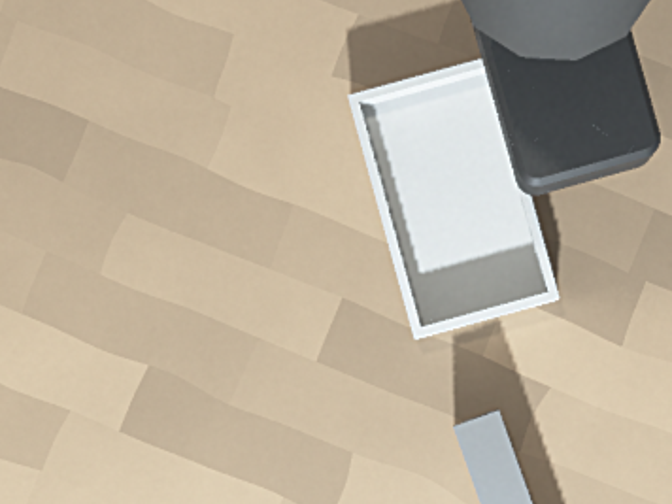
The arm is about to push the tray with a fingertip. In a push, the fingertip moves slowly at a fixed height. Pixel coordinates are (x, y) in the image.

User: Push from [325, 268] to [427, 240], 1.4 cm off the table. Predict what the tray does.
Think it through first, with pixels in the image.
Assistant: In the image, it goes mostly right.
The center of mass is at [453, 199].
The push's line passes below the center of mass.
Pushing right, below the center of mass, turns it counterclockwise.
Answer: It slides, and turns counterclockwise by about 10° (seen from above).
